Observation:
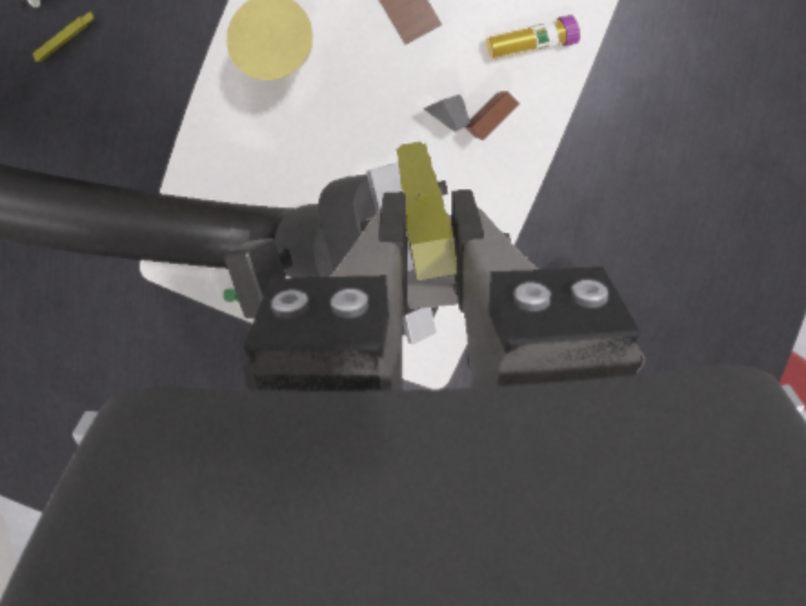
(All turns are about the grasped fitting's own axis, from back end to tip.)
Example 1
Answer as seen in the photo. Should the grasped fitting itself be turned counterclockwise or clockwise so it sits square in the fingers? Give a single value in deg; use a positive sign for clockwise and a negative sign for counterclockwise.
7.3
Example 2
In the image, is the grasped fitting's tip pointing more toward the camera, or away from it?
Away
